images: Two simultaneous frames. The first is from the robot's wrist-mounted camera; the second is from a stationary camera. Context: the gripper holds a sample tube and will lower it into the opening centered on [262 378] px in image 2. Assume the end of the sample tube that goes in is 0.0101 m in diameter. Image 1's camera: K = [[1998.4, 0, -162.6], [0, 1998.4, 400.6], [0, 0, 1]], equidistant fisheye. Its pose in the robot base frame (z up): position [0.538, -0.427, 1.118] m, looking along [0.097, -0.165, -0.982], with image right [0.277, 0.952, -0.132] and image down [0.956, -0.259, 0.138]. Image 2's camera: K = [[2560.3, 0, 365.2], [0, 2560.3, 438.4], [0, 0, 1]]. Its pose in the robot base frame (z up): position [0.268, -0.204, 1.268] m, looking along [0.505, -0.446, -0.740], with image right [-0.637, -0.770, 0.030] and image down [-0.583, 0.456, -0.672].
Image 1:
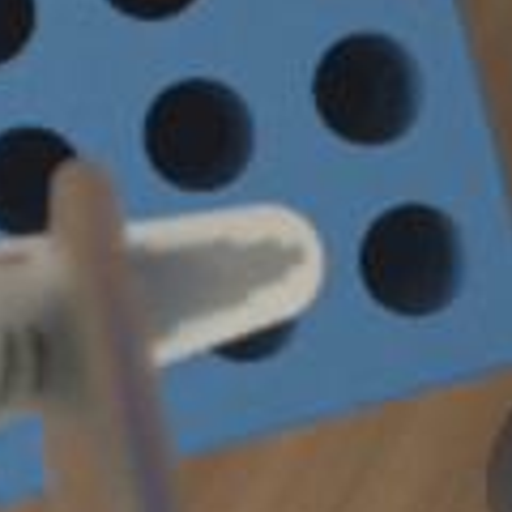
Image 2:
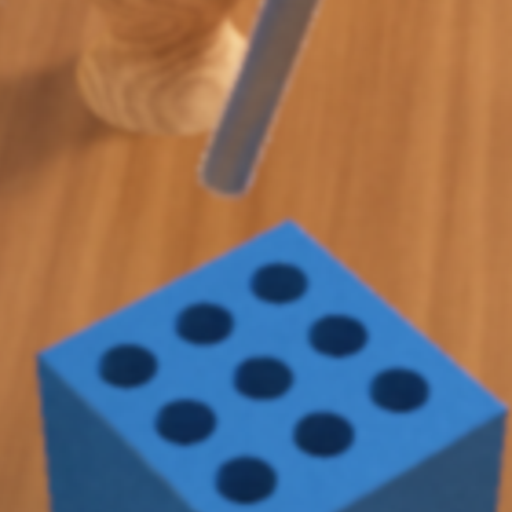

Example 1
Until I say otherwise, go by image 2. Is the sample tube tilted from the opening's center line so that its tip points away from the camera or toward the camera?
Toward

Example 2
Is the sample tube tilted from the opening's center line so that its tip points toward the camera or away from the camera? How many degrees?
Toward, 8 degrees

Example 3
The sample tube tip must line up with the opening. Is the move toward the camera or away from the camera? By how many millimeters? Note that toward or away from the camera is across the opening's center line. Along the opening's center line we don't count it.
Toward, 8.4 mm

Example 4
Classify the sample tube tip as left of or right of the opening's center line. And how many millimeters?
Left, 7.6 mm

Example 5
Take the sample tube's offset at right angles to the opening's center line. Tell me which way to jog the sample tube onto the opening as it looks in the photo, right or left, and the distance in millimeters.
Right, 7.6 millimeters

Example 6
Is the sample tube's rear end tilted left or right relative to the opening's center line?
Right

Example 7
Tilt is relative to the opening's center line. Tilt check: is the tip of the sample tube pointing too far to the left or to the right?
left

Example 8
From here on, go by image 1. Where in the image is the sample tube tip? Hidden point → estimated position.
(269, 262)

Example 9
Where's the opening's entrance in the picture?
(199, 135)

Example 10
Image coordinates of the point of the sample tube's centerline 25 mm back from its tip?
(181, 284)

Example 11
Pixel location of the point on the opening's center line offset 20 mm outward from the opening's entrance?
(209, 136)

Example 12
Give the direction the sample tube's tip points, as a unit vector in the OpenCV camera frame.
[0.46, -0.13, 0.88]

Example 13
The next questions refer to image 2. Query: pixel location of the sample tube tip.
(221, 184)

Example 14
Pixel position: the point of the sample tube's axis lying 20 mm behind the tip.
(254, 97)

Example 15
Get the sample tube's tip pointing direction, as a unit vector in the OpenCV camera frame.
[-0.34, 0.73, 0.59]

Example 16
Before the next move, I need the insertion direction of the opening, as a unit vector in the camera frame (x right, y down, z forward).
[-0.03, 0.67, 0.74]

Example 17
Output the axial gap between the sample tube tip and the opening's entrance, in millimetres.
43.5 mm

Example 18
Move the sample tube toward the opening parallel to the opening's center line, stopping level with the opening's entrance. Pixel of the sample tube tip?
(224, 347)

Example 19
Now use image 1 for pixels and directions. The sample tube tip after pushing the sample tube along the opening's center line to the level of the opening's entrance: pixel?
(235, 234)
